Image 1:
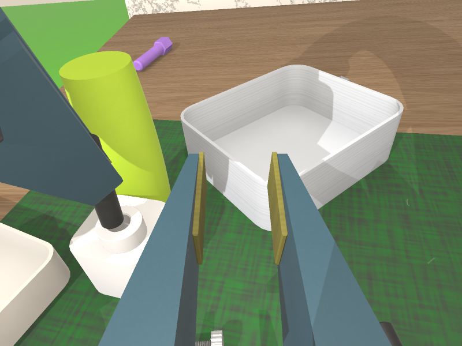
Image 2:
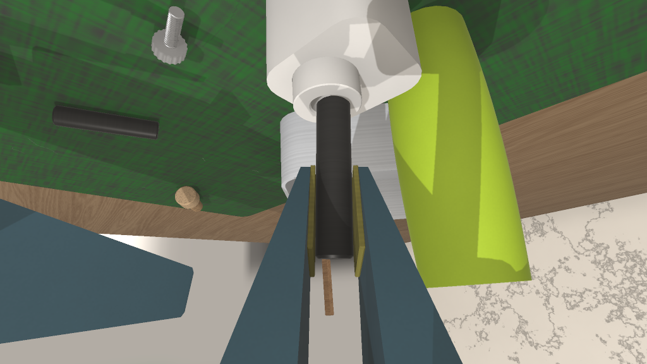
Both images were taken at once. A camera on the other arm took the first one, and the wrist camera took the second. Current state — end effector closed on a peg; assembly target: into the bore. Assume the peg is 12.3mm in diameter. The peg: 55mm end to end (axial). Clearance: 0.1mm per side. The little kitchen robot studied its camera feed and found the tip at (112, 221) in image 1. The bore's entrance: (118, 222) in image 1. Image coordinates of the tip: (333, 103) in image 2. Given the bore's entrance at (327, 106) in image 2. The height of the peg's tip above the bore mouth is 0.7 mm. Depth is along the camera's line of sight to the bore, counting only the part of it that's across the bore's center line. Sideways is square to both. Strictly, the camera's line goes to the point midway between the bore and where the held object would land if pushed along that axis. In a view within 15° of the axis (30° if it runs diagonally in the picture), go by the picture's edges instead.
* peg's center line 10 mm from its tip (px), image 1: (108, 209)
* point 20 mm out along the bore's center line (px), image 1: (106, 196)
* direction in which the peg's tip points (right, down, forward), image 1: [-0.02, 0.74, 0.67]
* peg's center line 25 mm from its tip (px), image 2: (333, 168)
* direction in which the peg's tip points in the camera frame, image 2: [0.00, -0.97, 0.26]
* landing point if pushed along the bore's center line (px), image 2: (333, 101)
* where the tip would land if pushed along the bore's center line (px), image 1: (113, 222)
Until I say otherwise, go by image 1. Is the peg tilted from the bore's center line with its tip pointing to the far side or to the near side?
far side
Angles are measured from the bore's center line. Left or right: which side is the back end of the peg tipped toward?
Right
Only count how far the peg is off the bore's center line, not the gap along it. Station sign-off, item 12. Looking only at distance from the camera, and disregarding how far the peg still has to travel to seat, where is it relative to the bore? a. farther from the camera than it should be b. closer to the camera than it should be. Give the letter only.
a
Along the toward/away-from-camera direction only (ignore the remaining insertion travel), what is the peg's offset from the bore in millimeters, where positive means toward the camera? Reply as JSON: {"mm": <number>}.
{"mm": -1.9}
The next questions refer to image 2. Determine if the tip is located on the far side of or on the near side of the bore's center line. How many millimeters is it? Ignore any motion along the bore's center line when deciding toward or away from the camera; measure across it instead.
near side, 2.4 mm
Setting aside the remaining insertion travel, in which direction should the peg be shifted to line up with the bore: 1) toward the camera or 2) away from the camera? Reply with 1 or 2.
2
